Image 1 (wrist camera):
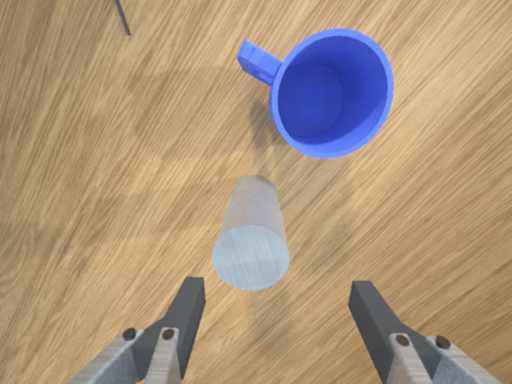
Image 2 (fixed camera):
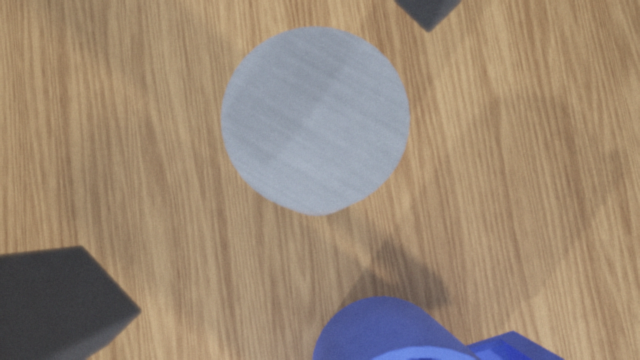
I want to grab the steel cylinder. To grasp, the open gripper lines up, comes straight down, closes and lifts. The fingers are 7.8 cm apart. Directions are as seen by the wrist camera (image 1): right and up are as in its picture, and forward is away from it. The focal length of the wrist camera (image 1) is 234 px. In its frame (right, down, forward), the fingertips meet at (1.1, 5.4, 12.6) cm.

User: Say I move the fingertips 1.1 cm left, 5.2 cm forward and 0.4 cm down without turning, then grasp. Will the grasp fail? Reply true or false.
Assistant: true

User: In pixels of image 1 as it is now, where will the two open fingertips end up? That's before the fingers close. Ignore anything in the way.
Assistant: (205, 267) and (308, 269)

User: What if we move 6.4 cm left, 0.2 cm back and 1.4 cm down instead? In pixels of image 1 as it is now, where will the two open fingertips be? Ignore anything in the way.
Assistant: (83, 317) and (229, 321)

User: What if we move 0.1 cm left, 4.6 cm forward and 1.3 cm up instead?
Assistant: (217, 246) and (323, 248)

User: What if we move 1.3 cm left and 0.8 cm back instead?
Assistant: (176, 296) and (330, 300)

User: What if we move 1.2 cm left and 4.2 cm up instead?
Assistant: (182, 212) and (327, 214)
